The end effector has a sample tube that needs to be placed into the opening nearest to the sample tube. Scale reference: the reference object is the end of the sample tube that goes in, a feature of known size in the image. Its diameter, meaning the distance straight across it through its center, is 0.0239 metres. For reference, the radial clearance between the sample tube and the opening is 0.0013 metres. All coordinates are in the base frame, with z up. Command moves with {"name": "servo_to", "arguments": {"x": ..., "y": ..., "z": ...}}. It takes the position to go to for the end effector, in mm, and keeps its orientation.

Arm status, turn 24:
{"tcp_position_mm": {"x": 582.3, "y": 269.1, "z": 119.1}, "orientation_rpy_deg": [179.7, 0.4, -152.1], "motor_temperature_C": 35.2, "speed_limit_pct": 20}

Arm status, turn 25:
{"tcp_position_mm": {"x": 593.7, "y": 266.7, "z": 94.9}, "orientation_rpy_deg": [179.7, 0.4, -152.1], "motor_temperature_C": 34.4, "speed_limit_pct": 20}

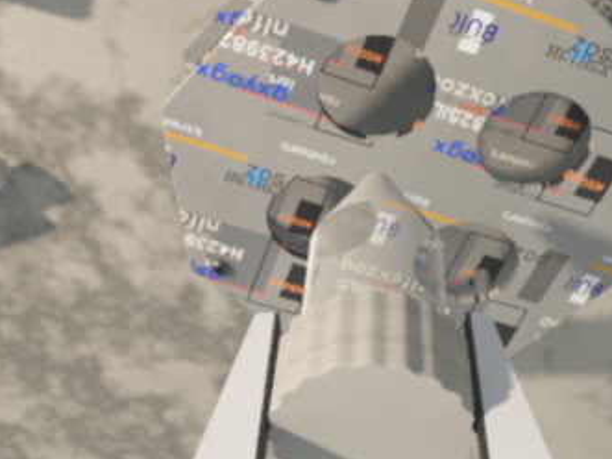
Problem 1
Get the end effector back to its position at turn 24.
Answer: {"name": "servo_to", "arguments": {"x": 582.3, "y": 269.1, "z": 119.1}}

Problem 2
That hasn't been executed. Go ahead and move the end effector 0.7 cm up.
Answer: {"name": "servo_to", "arguments": {"x": 593.7, "y": 266.7, "z": 101.9}}

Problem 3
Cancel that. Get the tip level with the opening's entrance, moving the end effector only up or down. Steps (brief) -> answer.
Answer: Now at {"x": 593.7, "y": 266.7, "z": 94.9}
Move by {"x": 0.0, "y": 0.0, "z": -25.5}
x: 593.7 + 0.0 = 593.7
y: 266.7 + 0.0 = 266.7
z: 94.9 - 25.5 = 69.4
Answer: {"name": "servo_to", "arguments": {"x": 593.7, "y": 266.7, "z": 69.4}}
